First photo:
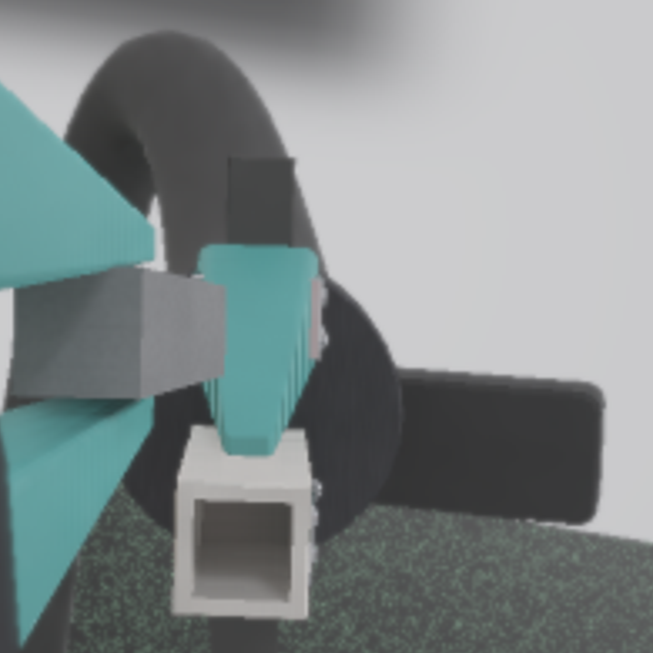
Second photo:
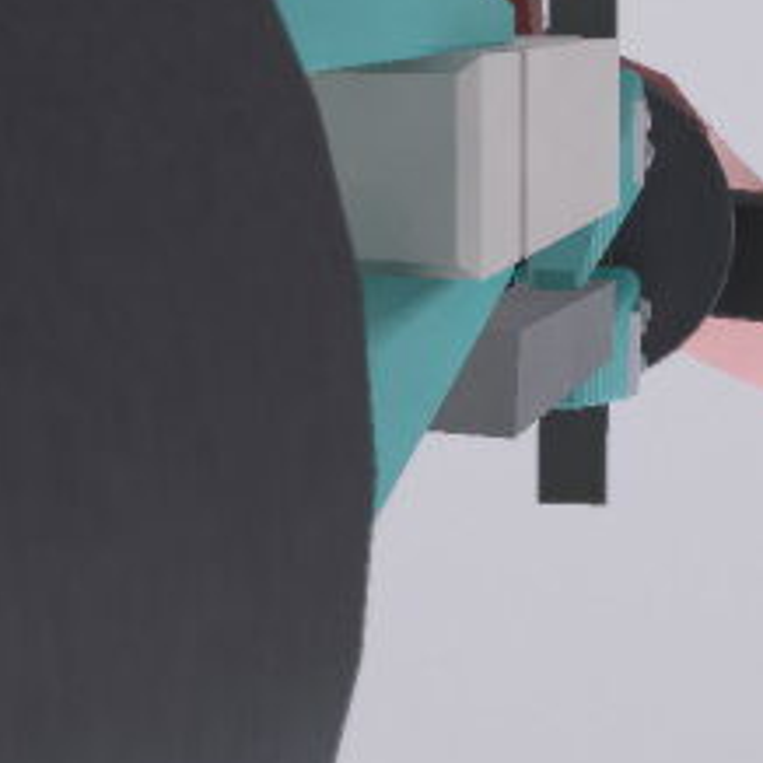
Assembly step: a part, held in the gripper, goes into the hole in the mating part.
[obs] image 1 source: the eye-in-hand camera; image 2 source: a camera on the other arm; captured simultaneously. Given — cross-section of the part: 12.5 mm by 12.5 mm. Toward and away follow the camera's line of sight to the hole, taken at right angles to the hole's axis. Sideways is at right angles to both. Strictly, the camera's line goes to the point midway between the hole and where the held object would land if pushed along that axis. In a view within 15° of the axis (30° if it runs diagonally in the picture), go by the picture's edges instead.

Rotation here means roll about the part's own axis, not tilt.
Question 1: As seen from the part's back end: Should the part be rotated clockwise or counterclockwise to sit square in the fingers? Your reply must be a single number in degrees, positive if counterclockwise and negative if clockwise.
0
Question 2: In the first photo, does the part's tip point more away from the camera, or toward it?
Away
